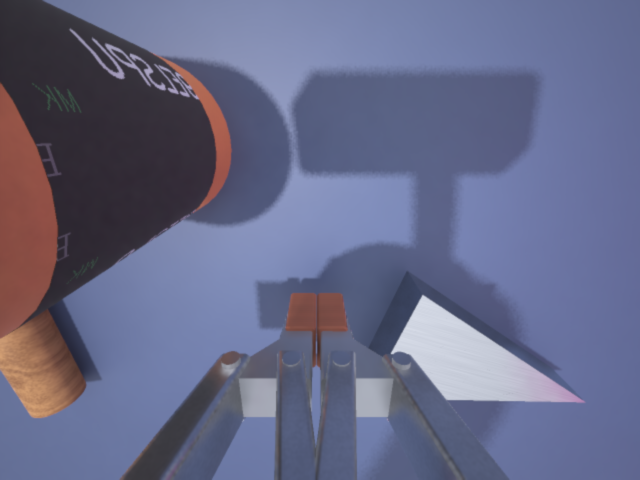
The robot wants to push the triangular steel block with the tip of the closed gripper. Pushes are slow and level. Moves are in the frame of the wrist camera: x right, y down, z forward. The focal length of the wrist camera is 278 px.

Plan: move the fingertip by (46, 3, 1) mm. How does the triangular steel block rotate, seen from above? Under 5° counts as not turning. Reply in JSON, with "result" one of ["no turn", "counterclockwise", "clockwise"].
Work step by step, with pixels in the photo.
The push goes from (316, 311) to (437, 317).
In the photo, it goes mostly right.
The center of mass is at (450, 351). Projected to the push's height, it's at (453, 357).
The push's line passes above the center of mass.
Pushing right, above the center of mass, turns it clockwise.
Answer: {"result": "clockwise"}
